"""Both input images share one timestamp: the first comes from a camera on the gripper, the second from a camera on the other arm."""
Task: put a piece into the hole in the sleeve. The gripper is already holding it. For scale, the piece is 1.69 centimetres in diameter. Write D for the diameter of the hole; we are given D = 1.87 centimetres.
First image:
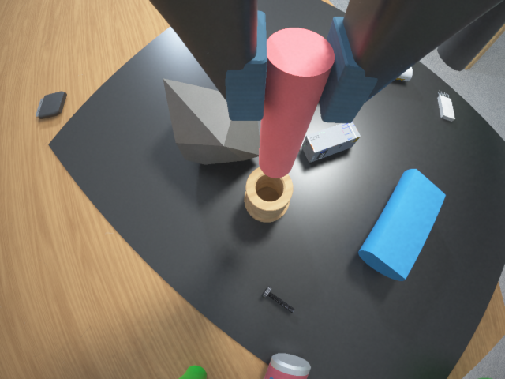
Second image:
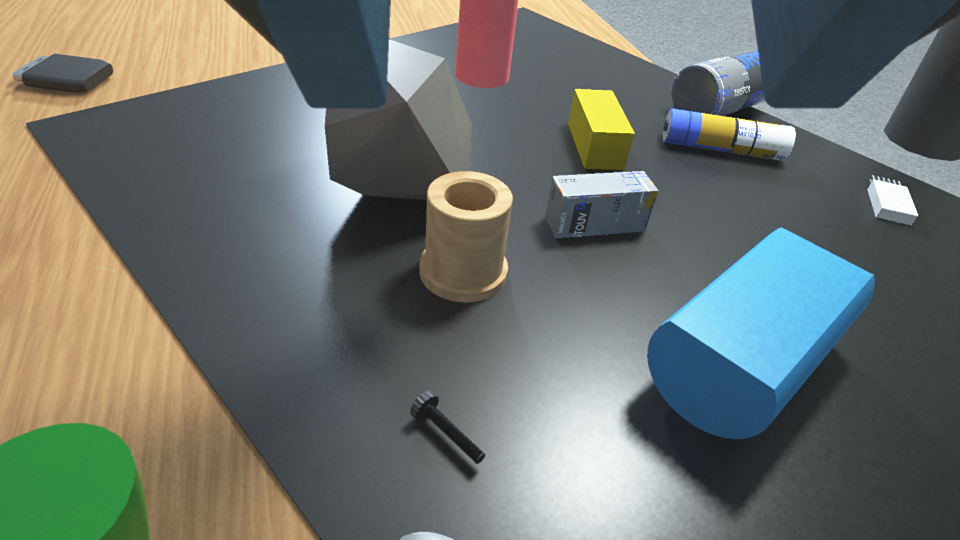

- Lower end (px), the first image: [275, 161]
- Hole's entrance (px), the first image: [269, 187]
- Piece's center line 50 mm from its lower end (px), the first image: [288, 106]
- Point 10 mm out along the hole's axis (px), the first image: [270, 182]
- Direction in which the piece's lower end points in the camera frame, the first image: [0.00, 0.26, 0.97]
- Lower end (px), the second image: [482, 76]
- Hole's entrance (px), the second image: [470, 193]
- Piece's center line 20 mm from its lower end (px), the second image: [488, 10]
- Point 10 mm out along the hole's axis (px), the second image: [472, 170]
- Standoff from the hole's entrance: 44.1 mm
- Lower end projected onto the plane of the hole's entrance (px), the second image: [471, 193]
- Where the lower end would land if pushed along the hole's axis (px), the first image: [270, 186]

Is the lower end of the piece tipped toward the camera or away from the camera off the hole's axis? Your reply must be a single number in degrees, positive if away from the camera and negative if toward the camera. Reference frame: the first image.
0

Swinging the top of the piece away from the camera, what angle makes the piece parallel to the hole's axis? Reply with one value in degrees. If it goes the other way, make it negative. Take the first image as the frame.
0

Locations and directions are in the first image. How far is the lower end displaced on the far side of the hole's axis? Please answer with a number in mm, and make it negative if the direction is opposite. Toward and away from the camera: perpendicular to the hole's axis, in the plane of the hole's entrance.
0.7

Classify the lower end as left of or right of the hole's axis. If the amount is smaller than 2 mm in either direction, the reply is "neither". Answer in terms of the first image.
neither
